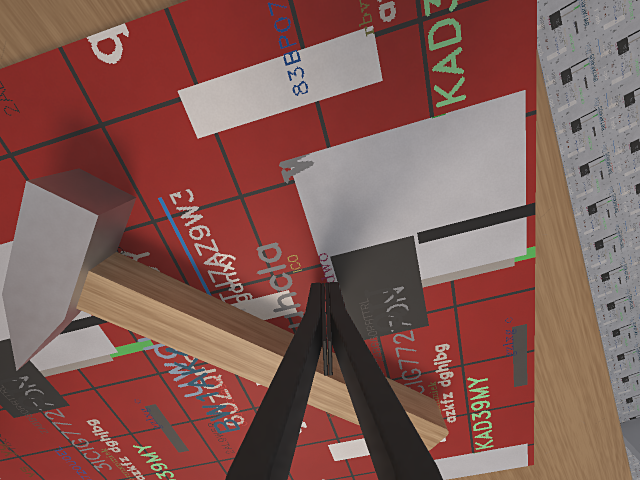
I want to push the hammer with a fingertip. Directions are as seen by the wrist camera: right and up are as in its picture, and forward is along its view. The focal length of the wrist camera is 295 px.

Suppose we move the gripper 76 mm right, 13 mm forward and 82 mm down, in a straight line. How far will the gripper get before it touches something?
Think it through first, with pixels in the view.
Path of the gripper's tip: (325, 297) to (469, 448)
Height above the table: 7 mm to 28 mm
Nothing is in the way.
Answer: All the way
